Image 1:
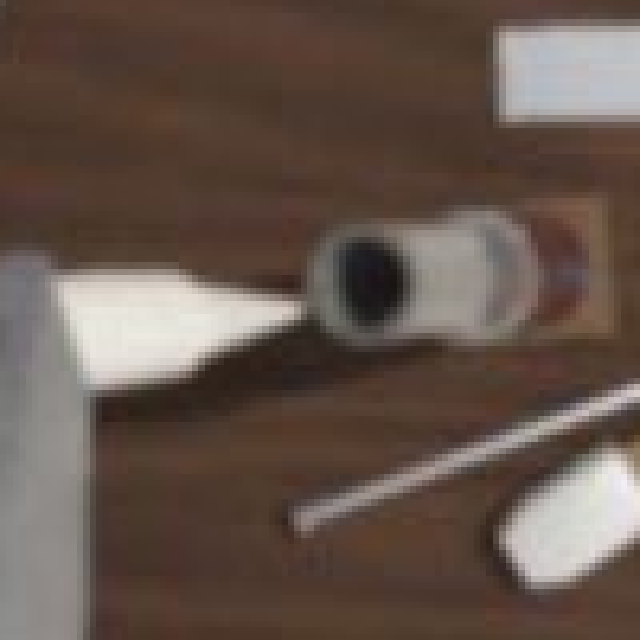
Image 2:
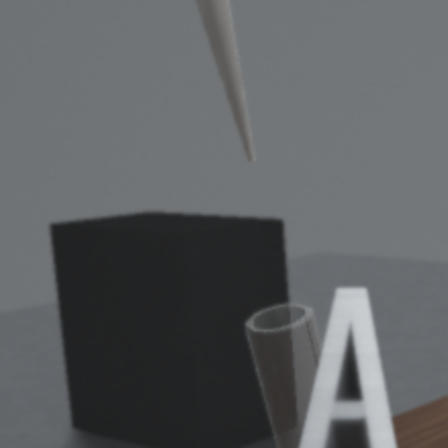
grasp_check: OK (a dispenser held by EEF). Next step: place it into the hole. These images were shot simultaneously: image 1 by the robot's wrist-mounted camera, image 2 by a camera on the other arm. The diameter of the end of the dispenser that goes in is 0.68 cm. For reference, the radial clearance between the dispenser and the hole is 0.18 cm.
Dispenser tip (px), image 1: (297, 309)
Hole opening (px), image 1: (362, 284)
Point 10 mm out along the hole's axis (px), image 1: (339, 285)
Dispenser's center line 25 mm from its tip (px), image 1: (218, 318)
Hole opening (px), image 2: (278, 317)
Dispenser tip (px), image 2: (251, 160)
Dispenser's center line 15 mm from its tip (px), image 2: (231, 80)
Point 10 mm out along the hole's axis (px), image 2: (266, 270)
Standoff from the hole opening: 31.7 mm
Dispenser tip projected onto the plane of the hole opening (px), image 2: (290, 315)
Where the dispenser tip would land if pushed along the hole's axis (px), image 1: (373, 301)
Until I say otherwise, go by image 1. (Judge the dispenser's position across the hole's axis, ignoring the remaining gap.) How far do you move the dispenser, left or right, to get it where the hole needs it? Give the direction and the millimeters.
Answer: 1.3 mm left
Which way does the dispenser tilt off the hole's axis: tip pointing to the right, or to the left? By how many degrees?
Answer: 0°
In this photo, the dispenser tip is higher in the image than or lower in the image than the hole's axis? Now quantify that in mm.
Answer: 1.9 mm lower
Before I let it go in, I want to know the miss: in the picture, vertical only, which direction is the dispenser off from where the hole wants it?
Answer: Down
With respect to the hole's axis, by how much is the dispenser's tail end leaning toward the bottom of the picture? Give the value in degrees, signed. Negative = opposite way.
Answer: 0
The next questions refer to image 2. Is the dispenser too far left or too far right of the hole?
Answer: right
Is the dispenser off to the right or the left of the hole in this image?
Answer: The right
